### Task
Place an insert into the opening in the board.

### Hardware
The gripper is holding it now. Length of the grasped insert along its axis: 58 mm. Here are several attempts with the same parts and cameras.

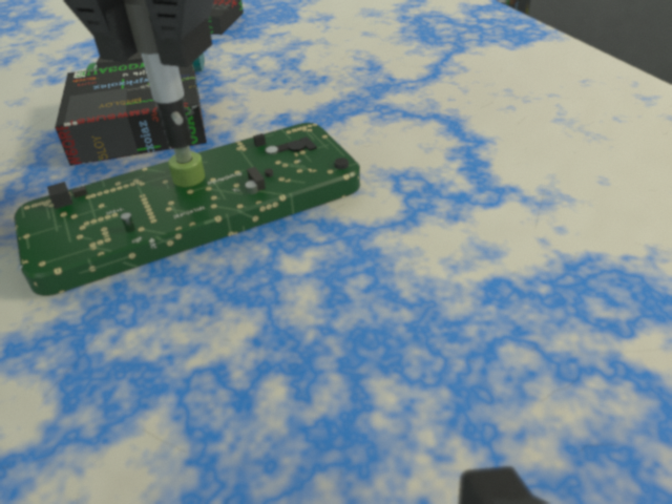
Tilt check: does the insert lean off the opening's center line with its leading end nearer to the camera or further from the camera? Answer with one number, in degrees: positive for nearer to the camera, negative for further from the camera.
0

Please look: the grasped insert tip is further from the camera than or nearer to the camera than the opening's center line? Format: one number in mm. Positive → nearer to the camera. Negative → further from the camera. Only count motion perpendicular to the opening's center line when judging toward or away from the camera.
0.0

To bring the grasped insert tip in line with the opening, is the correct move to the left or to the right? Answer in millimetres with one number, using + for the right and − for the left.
0.0
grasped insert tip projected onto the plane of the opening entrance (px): (184, 159)

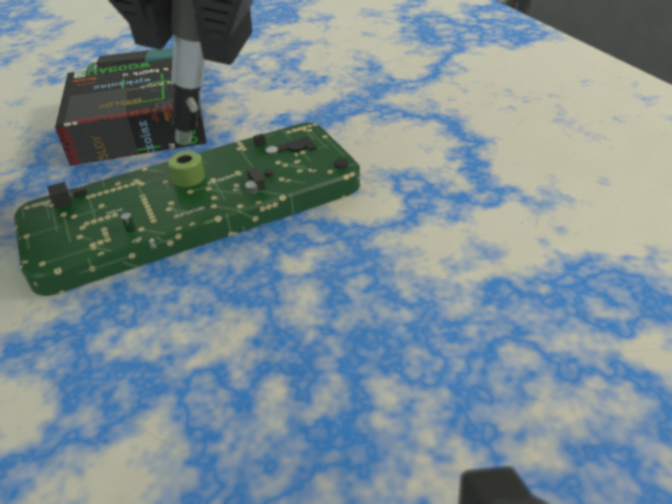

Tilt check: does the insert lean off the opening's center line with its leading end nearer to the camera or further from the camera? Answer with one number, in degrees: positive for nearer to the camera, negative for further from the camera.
-10

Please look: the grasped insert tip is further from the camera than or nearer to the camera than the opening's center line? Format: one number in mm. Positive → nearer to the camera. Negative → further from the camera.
-1.7

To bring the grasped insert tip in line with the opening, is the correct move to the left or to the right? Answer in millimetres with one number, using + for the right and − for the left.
-1.2
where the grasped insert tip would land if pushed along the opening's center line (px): (187, 156)

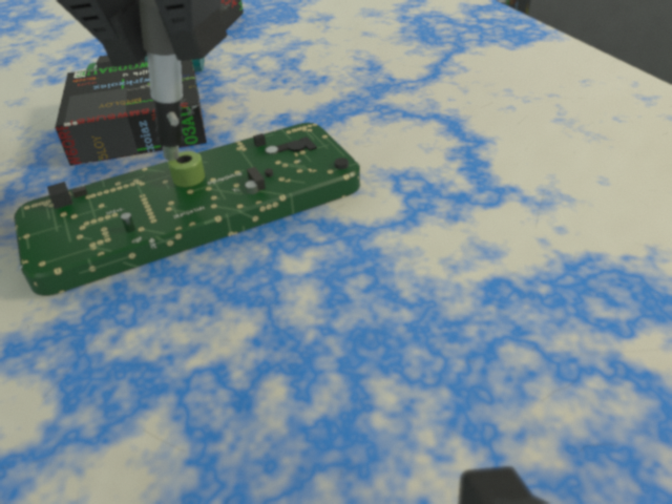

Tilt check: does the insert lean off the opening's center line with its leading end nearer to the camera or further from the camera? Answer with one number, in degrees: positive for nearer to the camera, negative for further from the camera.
-5

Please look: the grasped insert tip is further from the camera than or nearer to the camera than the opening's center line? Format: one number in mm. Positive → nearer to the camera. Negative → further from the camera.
-2.3

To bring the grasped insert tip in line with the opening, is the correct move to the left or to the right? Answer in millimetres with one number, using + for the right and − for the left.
4.3
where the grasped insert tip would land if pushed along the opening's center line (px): (171, 158)

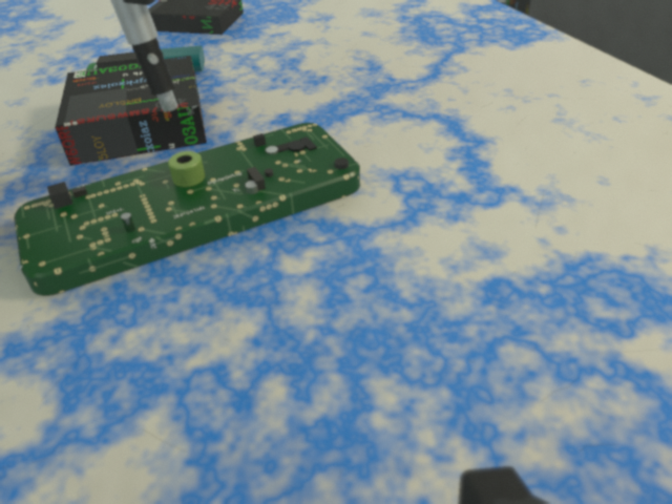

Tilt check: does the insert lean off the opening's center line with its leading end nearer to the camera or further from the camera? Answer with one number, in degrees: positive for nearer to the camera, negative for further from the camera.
9

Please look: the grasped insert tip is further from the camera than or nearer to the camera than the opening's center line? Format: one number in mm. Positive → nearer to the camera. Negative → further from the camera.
-9.5

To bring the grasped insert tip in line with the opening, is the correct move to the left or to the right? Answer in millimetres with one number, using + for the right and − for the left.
0.4
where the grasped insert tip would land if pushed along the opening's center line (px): (180, 146)

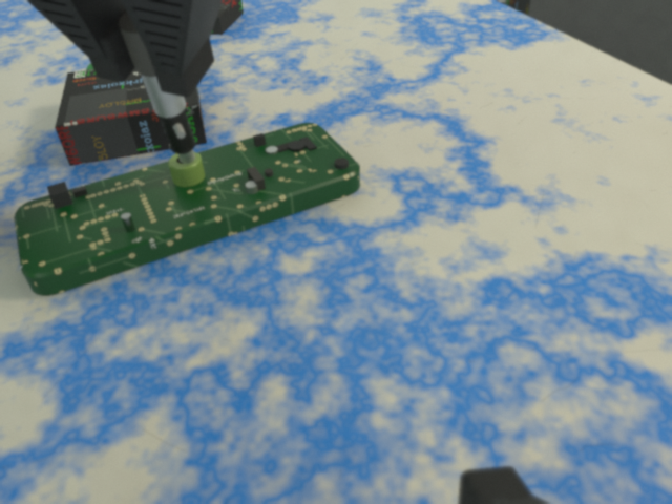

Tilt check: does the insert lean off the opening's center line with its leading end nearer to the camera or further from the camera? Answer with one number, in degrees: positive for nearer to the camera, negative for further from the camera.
-15

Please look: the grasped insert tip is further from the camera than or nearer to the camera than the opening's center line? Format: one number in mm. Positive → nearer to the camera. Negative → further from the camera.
2.9

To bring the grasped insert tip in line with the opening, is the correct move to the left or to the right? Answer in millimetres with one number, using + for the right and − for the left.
-1.2
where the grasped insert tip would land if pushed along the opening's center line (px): (188, 162)

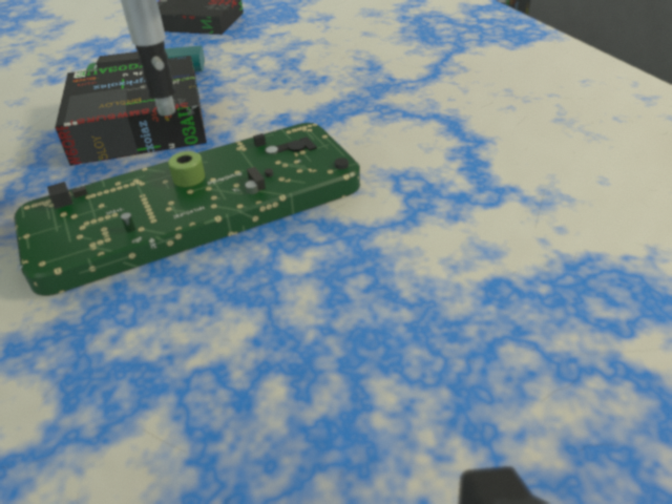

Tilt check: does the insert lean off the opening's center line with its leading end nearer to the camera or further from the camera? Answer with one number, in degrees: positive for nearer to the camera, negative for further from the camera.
0

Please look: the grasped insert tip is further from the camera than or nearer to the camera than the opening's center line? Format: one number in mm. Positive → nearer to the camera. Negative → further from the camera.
2.4

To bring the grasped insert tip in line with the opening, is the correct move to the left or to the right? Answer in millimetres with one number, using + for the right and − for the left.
1.8
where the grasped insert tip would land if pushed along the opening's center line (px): (180, 163)

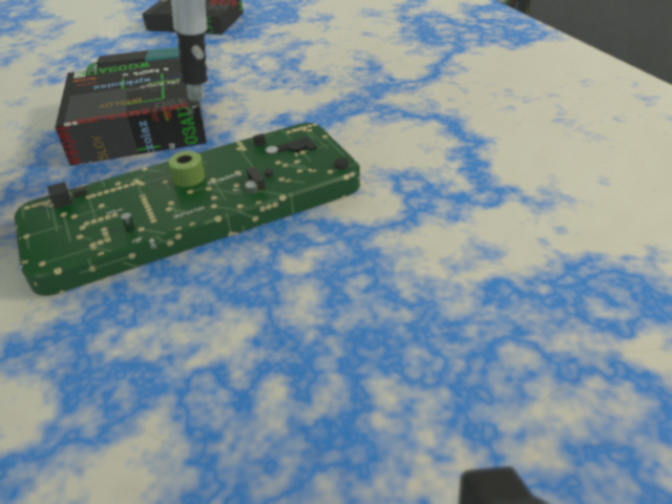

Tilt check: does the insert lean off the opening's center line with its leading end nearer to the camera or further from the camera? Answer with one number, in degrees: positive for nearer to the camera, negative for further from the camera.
-5

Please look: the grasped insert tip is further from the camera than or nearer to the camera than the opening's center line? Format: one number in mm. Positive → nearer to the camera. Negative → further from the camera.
-4.8

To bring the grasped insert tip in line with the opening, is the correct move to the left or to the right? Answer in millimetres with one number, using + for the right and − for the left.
-9.0
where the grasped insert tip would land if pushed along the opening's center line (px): (206, 148)
